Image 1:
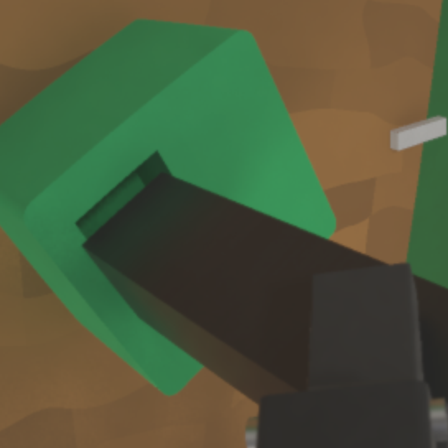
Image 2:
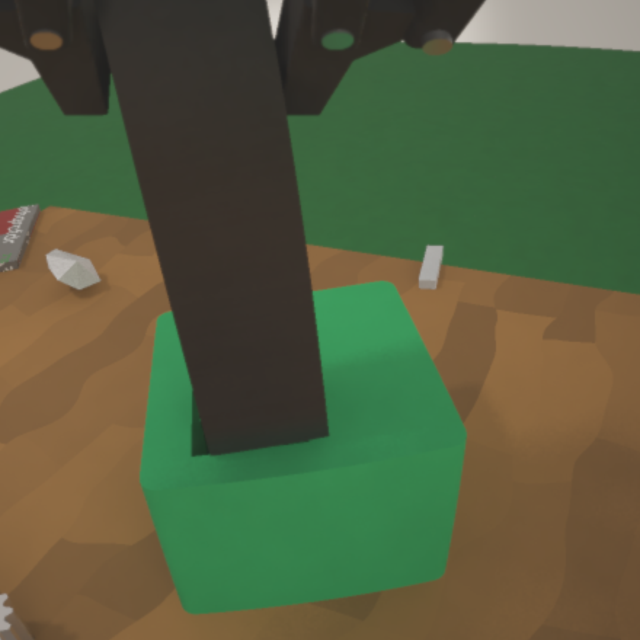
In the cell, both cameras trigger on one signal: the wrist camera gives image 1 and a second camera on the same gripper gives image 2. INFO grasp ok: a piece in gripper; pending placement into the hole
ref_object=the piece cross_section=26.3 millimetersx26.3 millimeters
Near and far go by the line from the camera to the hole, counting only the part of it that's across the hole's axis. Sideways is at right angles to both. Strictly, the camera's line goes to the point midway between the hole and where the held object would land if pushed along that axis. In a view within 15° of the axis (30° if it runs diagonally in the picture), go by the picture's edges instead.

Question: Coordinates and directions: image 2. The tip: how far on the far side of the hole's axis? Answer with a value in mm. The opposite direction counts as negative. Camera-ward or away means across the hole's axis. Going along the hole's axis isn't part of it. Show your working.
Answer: Image 2: tip at (264,408), hole at (246,411)
Image 1: tip at (149,246), hole at (142,225)
Let g be the gap along the axis, d the offset away from image 2's camera, and s the offset to the right in image 2
s ≈ 4.3 mm
In image 2 it looks 0.1 mm out along the axis: 0.76 g + 0.65 d - 0.01 s = 0.1
In image 1 it looks 3.7 mm across the axis (down is positive): -0.93 d + 0.36 s = 3.7
Solving: g = 2.2 mm, d = -2.3 mm
Answer: -2.3
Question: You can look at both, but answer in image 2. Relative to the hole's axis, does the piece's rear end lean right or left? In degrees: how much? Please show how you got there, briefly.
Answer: Tip at (264,408)
50 mm back along its center line: (227,215)
If it were straight, that would be at (236,213)
The difference has a component of 9.5 px left
At about 5.13 px/mm, that's 9.5 / 5.13 = 1.9 mm
Its rear end leans asin(1.9 / 50) = 2° that way, so its tip points right
Answer: left, 2°
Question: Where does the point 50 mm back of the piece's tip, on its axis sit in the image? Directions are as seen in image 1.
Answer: (275,318)
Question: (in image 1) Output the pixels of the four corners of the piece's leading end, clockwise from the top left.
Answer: (80,245), (162,171), (211,247), (138,317)
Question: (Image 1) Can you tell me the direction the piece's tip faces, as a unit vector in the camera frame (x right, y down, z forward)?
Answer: [-0.67, -0.30, 0.68]
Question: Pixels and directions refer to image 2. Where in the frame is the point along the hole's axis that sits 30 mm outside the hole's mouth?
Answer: (230,306)
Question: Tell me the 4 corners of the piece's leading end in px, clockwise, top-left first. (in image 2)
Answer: (208,382), (311,364), (329,436), (210,456)
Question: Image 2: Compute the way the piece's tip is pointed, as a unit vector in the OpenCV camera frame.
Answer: [0.20, 0.89, 0.42]
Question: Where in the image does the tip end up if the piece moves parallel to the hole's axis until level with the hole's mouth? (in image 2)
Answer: (265,415)
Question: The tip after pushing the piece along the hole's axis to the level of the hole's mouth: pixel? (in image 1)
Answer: (144,243)
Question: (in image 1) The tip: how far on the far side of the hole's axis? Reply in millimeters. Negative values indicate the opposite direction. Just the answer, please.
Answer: 3.2
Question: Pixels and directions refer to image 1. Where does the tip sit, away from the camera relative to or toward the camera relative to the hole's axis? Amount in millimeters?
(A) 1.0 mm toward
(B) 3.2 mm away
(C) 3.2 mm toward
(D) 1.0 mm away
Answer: B
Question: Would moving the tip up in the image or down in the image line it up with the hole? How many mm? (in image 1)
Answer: up, 3.6 mm
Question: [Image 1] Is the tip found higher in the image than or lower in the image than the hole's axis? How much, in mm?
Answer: lower, 3.6 mm
